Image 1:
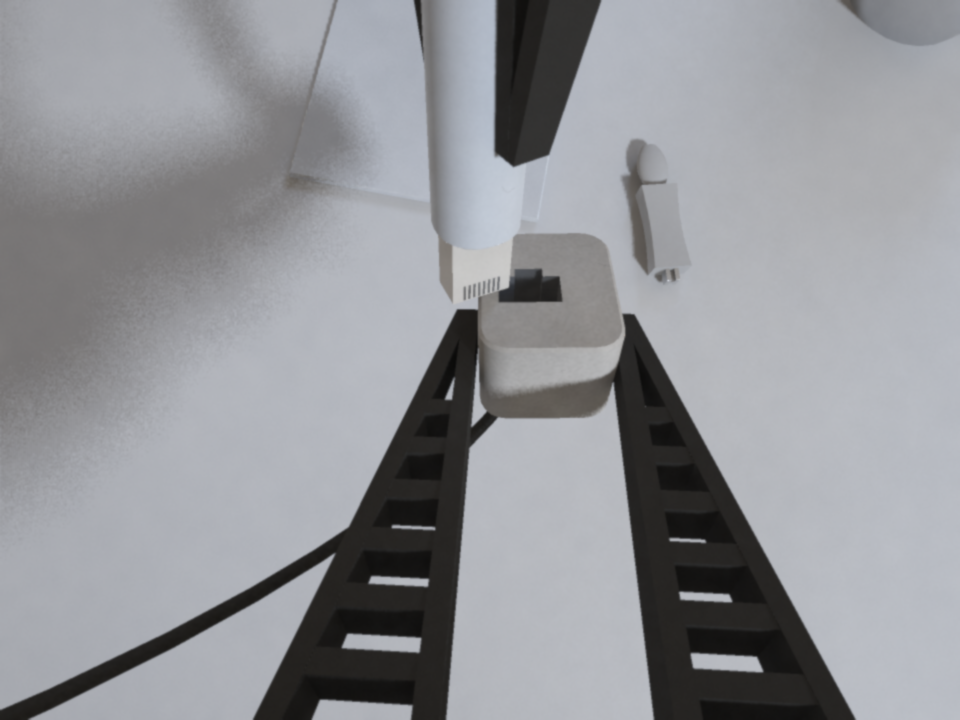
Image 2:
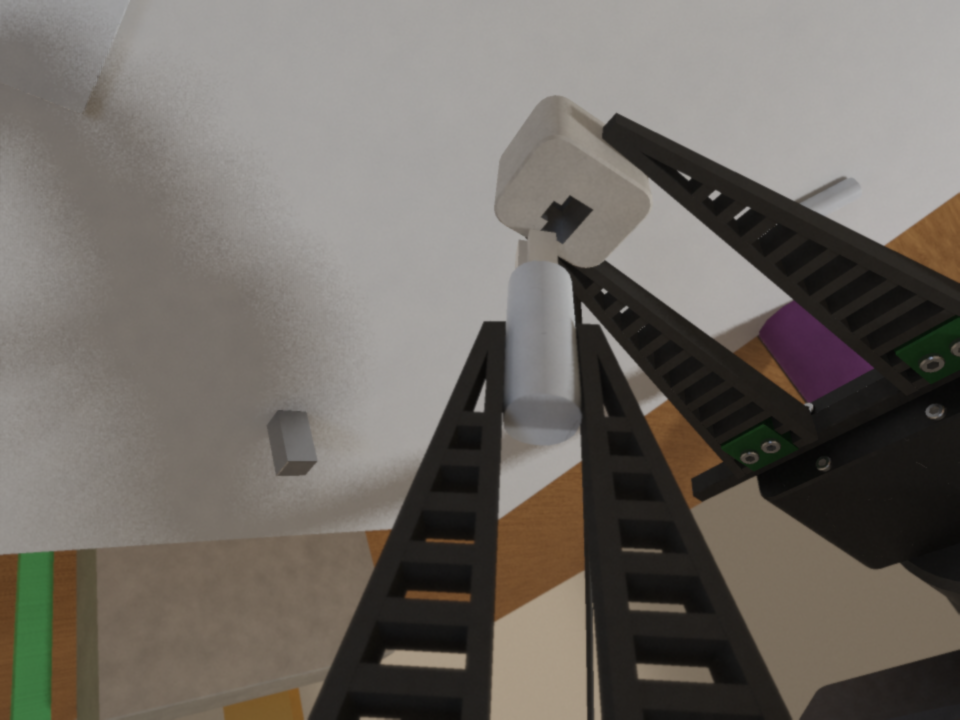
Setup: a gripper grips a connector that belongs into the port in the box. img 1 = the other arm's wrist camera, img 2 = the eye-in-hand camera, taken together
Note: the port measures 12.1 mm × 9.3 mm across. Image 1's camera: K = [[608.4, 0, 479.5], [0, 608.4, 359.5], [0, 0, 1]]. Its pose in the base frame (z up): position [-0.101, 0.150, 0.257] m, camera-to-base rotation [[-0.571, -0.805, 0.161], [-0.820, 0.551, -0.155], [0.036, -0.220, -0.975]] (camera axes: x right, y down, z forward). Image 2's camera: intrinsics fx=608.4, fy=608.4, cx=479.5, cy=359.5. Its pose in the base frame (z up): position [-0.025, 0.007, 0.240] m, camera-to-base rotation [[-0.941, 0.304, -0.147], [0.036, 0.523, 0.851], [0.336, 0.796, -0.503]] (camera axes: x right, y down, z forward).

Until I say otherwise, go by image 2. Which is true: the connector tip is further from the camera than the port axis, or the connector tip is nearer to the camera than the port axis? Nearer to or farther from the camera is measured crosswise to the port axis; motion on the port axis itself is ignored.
Further
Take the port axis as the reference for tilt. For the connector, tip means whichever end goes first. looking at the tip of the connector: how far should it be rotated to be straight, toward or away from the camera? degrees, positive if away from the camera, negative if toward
-2°
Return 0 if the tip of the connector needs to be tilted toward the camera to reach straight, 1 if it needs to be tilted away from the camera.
0
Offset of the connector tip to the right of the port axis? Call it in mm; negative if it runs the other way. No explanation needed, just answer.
-7
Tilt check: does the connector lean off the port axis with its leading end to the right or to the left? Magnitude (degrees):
1 degree left
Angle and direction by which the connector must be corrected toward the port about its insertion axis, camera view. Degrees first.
25° clockwise
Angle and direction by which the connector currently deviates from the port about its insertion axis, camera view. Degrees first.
25° counterclockwise
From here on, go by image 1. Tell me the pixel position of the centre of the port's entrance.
(529, 289)
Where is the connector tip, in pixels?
(474, 285)
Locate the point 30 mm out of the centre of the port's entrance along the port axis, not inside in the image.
(539, 148)
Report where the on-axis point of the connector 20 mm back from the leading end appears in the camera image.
(476, 199)
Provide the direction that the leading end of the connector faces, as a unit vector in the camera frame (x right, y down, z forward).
[-0.03, 0.63, 0.77]
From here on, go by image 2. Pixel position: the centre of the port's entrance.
(566, 220)
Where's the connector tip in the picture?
(538, 250)
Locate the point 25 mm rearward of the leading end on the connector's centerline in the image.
(539, 312)
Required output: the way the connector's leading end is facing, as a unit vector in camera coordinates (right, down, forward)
[0.06, -0.69, 0.72]
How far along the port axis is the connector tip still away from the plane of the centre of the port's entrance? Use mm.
0 mm
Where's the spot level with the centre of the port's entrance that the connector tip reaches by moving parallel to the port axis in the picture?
(538, 249)
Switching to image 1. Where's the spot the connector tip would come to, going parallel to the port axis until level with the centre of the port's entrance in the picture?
(474, 287)
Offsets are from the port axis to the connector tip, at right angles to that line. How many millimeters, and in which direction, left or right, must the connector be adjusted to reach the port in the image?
11 mm, right
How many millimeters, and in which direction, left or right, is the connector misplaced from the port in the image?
11 mm, left
